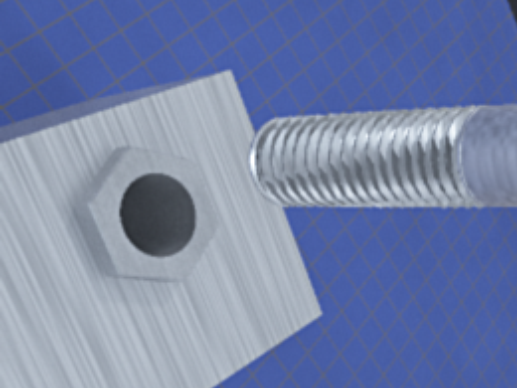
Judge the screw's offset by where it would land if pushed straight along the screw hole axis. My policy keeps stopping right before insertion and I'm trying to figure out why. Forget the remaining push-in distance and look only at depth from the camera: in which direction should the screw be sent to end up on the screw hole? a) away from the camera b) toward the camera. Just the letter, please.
a
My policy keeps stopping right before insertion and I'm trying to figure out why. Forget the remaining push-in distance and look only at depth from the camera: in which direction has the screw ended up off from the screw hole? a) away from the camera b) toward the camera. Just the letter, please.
b
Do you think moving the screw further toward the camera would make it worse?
Yes
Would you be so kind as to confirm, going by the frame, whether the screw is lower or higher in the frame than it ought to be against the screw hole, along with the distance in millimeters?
Higher, 6.9 mm
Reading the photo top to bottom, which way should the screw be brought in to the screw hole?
Toward the bottom
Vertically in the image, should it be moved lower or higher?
Lower
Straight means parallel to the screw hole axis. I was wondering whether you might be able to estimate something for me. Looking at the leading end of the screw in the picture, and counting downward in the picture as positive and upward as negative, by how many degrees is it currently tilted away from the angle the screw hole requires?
-5°
